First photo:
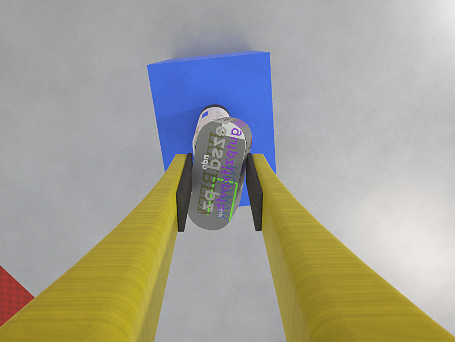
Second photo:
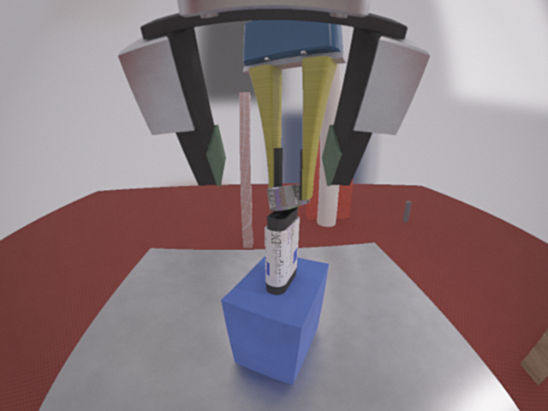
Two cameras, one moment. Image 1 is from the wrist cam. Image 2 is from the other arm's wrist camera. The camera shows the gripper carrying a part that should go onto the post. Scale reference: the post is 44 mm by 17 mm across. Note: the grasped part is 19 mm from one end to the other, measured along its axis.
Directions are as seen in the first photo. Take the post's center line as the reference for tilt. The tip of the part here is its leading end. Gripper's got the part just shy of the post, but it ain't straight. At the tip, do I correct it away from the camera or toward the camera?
Toward
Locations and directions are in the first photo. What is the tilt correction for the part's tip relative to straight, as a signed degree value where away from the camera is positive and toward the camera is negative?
-7°
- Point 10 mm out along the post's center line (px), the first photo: (215, 187)
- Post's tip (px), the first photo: (216, 179)
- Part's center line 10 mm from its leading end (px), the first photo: (220, 172)
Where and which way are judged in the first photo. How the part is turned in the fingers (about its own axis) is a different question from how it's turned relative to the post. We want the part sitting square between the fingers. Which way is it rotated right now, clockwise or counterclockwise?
Right now it's rotated clockwise, by 10°.
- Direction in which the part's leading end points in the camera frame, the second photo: [0.15, 0.99, 0.08]
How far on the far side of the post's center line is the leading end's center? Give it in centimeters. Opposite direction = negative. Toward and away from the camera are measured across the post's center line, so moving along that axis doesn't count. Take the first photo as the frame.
-0.7
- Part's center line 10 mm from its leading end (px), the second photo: (289, 195)
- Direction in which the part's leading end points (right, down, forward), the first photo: [0.22, -0.22, 0.95]
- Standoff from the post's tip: 0.4 cm
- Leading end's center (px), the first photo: (225, 167)
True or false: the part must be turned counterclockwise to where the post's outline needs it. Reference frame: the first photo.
True
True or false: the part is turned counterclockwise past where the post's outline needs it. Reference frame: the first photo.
False
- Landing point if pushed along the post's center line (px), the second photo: (291, 210)
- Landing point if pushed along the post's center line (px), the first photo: (224, 165)
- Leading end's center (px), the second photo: (291, 206)
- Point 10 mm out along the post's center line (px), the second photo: (283, 200)
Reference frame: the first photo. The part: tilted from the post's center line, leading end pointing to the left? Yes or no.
No
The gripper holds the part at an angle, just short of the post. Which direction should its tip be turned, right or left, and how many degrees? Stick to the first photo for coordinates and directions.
Left, 14 degrees
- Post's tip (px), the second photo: (283, 211)
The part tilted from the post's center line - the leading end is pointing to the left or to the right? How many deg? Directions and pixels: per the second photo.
9 degrees right
